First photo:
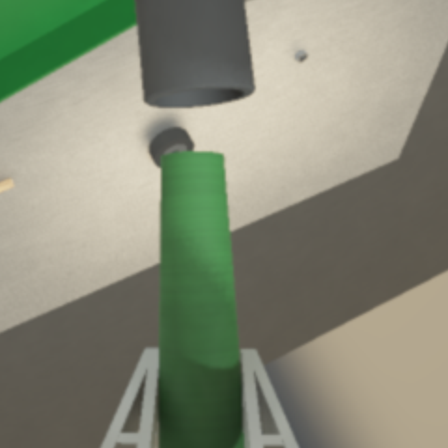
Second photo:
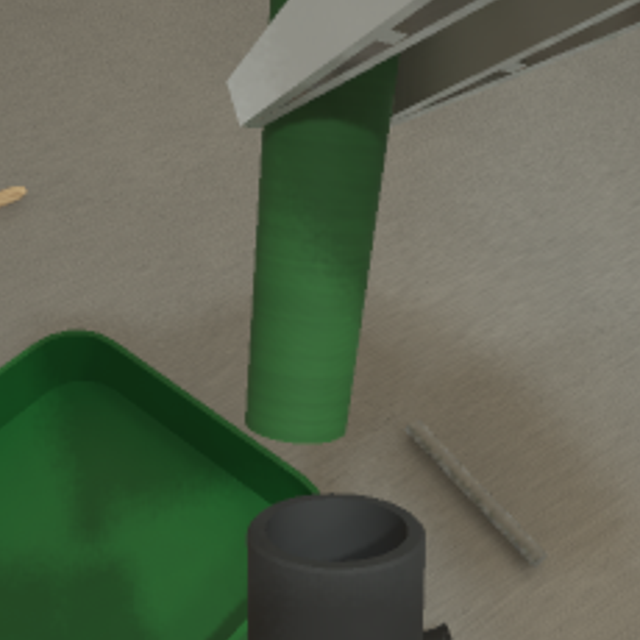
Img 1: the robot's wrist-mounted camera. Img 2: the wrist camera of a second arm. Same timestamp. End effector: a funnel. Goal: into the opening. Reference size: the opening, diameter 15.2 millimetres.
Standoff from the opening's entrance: 8.8 mm
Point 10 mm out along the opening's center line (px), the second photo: [337, 438]
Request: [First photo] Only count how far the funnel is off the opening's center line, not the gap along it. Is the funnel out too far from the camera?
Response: Yes
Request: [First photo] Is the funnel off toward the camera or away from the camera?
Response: away from the camera
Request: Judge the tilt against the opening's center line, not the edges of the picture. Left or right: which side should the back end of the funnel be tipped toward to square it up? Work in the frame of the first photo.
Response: Right
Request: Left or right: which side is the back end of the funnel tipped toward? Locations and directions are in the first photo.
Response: Left
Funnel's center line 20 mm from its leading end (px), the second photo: [313, 249]
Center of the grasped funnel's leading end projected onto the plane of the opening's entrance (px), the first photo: [187, 107]
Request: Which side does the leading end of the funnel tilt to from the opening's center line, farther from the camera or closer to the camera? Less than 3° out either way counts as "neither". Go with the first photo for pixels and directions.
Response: Farther
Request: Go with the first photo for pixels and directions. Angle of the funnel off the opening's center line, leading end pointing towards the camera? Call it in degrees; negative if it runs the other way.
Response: -3.6
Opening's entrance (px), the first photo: [199, 98]
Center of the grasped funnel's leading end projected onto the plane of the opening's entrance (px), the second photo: [295, 499]
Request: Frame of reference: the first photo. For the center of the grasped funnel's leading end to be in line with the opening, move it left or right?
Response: Right
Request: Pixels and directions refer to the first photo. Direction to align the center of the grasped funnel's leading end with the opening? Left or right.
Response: Right
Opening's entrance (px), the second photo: [336, 527]
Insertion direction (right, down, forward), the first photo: [-0.10, -0.97, 0.22]
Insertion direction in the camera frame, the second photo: [-0.01, 0.98, 0.19]
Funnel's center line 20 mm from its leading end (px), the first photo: [196, 273]
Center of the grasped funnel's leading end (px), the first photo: [192, 156]
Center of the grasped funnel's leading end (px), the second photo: [295, 425]
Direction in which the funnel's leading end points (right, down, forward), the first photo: [-0.03, -0.96, 0.28]
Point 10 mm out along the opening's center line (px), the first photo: [205, 157]
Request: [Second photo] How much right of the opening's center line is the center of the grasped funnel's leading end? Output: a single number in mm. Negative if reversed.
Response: -4.6
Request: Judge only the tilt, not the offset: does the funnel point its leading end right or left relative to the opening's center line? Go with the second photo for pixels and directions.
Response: Left
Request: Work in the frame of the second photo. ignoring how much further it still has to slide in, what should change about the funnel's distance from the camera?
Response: make it closer
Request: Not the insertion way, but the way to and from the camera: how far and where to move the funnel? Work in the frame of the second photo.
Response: 7.3 mm closer to the camera
